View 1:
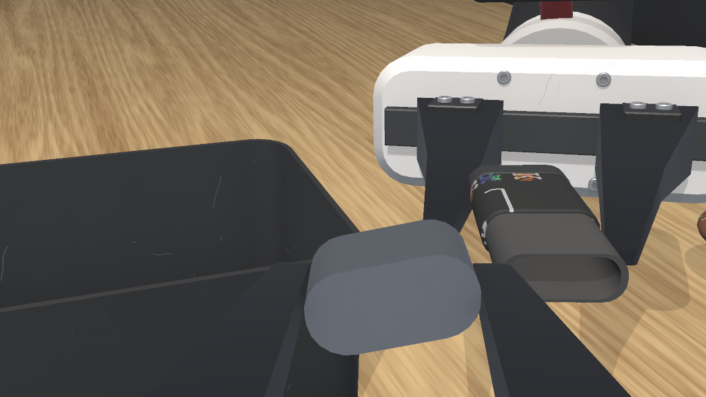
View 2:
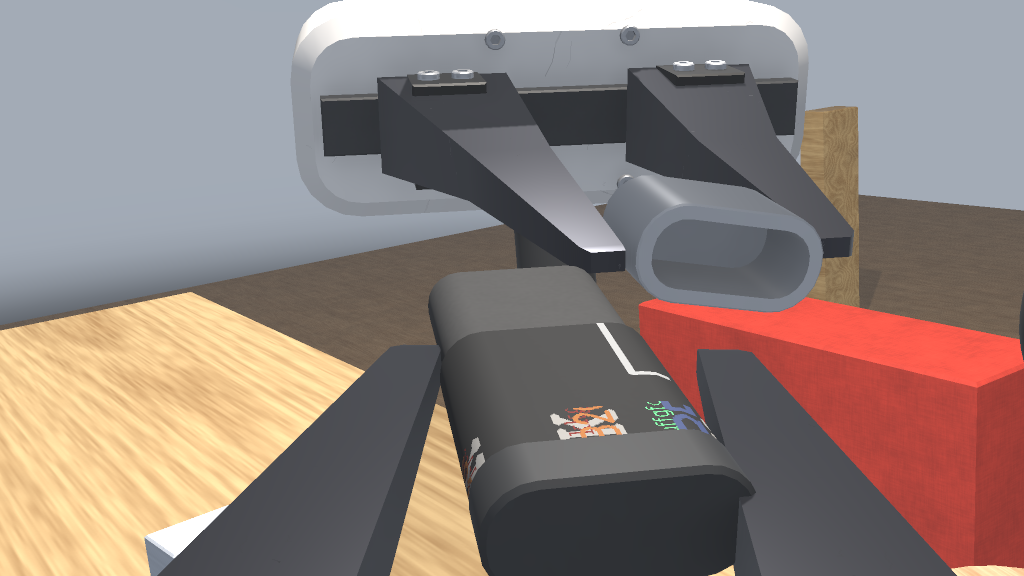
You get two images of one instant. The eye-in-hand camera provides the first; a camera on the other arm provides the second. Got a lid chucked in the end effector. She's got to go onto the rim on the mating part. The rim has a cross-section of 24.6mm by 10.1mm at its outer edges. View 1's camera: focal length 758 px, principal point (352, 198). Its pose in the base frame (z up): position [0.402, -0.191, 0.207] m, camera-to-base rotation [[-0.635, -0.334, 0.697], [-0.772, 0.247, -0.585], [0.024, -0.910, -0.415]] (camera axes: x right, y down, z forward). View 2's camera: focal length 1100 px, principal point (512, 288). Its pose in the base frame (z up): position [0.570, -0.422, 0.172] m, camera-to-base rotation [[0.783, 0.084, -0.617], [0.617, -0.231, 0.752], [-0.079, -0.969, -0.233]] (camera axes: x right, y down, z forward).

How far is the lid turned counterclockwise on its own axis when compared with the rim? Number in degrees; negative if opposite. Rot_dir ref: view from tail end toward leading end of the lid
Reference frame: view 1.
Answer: +11
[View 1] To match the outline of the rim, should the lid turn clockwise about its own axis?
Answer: yes
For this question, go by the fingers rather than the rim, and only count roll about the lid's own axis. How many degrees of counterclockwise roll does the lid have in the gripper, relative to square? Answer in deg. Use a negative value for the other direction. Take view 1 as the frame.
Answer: +11
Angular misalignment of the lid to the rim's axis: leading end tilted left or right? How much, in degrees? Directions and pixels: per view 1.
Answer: 2° left
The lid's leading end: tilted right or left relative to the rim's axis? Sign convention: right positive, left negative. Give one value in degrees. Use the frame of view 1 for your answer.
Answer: -2
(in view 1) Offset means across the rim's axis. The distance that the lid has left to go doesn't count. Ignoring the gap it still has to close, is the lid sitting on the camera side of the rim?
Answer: Yes
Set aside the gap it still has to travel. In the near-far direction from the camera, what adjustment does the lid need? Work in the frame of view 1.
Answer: Move it farther from the camera.
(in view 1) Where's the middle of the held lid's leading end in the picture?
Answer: (389, 264)
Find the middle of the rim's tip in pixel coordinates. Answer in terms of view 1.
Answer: (563, 278)
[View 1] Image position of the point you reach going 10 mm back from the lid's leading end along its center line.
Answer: (390, 286)
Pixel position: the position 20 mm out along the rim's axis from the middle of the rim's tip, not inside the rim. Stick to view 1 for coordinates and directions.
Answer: (588, 326)
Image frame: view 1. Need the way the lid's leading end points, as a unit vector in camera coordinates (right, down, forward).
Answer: [0.01, -0.30, 0.95]
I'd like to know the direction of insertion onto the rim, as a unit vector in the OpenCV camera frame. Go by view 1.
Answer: [0.06, -0.30, 0.95]
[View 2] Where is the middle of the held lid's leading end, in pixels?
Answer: (731, 259)
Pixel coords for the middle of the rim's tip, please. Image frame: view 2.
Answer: (513, 302)
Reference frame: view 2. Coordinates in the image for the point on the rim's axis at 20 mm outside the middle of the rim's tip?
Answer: (493, 259)
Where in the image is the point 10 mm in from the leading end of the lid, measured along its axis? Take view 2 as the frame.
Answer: (707, 240)
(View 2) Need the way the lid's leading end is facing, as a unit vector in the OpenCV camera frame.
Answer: [0.21, 0.33, -0.92]
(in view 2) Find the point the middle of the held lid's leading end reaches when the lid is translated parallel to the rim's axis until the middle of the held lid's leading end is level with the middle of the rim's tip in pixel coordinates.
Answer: (736, 264)
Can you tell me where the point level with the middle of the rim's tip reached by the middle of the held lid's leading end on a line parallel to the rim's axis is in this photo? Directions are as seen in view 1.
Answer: (389, 260)
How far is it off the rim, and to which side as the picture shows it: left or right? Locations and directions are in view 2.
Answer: 33 mm to the right
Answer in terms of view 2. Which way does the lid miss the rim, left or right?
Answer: right
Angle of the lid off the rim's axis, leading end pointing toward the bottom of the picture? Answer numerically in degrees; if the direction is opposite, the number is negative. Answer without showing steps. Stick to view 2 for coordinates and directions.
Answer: 0
